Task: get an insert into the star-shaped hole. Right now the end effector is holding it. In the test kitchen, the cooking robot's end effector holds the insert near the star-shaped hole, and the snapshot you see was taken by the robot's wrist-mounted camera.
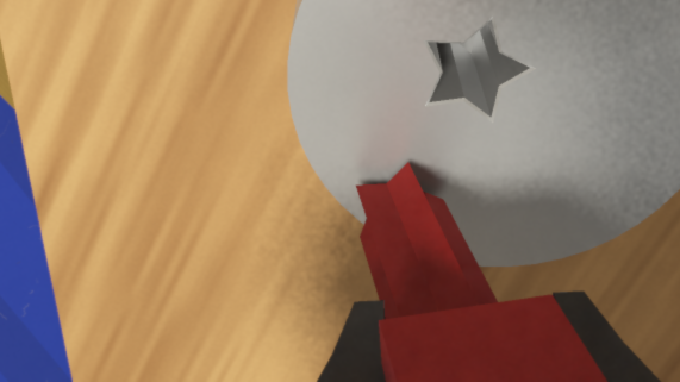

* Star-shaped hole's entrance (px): (474, 71)
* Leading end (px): (396, 205)
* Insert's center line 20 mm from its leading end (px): (422, 269)
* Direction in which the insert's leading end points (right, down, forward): [-0.14, -0.28, 0.95]
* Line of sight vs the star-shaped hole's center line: 25°
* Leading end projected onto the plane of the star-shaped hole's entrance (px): (395, 198)
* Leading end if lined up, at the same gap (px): (476, 77)
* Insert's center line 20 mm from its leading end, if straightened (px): (402, 281)
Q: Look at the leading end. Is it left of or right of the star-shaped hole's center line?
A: Left
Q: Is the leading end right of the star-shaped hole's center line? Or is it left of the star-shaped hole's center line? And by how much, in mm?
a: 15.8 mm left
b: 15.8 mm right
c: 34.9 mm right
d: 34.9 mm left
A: a
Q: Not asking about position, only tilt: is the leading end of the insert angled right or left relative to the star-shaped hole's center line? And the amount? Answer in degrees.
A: 9° left
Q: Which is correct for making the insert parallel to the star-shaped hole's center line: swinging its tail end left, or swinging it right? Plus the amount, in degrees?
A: 9° left
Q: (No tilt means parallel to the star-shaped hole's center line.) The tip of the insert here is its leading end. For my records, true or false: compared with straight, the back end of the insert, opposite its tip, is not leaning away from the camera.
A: True
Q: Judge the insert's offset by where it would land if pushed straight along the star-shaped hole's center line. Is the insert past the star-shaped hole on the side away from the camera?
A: Yes
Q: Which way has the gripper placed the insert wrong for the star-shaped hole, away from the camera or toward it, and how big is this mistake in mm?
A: Away from the camera, 20.2 mm.
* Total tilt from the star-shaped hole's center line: 10°
